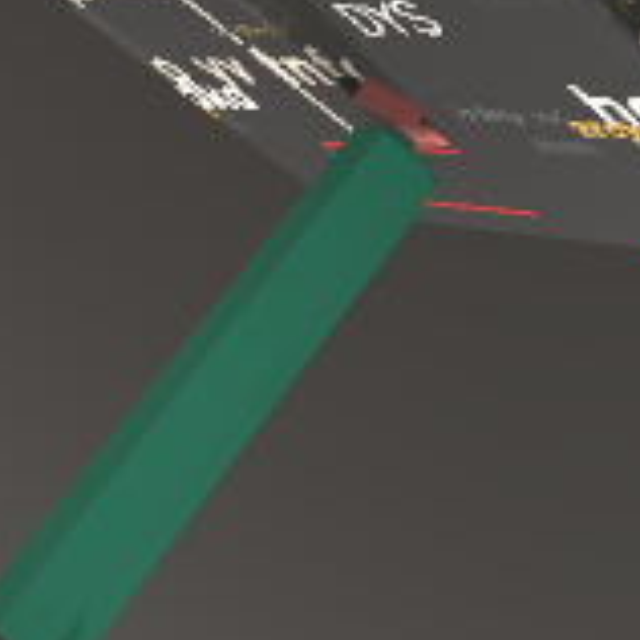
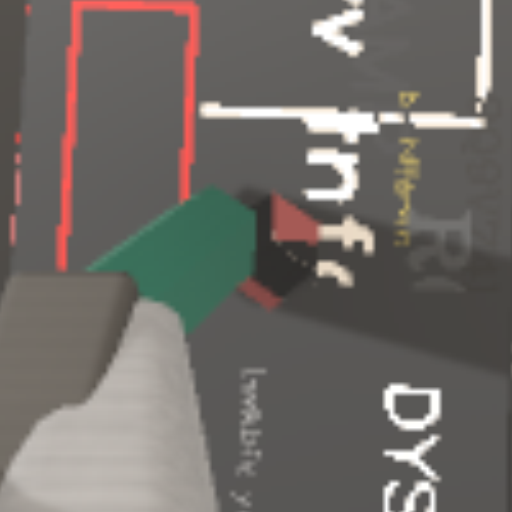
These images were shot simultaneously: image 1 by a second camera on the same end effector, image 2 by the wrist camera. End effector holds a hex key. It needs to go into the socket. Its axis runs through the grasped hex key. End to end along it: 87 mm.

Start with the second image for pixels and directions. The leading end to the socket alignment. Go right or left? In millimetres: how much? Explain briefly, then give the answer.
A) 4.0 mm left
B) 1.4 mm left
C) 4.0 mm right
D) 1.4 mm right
Leading end at (210, 241), socket at (272, 251)
Gap along the axis ≈ 1.9 mm
Pushed straight in, it lands at (220, 233)
Its miss has a component of 52.5 px left
Scale that way ≈ 13.07 px/mm
Offset = 52.5 / 13.07 = 4.0 mm
Final answer: C

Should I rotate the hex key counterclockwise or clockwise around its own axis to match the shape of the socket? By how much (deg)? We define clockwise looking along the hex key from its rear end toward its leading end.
1° clockwise

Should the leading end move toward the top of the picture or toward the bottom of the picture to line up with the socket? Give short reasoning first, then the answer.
Leading end at (210, 241), socket at (272, 251)
Gap along the axis ≈ 1.9 mm
Pushed straight in, it lands at (220, 233)
Its miss has a component of 15.4 px toward the top of the picture
Scale that way ≈ 14.55 px/mm
Offset = 15.4 / 14.55 = 1.1 mm
Final answer: Down

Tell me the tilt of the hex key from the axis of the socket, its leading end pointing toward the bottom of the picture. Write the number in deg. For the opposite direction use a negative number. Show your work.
Leading end at (210, 241)
10 mm back along its center line: (173, 271)
If it were straight, that would be at (151, 284)
The difference has a component of 13.5 px toward the top of the picture
At about 15.71 px/mm, that's 13.5 / 15.71 = 0.9 mm
Its rear end leans asin(0.9 / 10) = 5° that way, so its leading end points toward the bottom of the picture
Final answer: 5
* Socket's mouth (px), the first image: (384, 103)
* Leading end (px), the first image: (400, 152)
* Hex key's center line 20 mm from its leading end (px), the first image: (232, 370)
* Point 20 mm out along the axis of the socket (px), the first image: (252, 346)
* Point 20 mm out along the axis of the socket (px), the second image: (156, 345)
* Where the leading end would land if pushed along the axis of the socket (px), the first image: (411, 131)

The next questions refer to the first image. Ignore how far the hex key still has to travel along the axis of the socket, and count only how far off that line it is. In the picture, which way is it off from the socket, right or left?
right

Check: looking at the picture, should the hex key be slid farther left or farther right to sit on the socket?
Farther left

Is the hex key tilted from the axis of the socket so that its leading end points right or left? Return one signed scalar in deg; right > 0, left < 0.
10
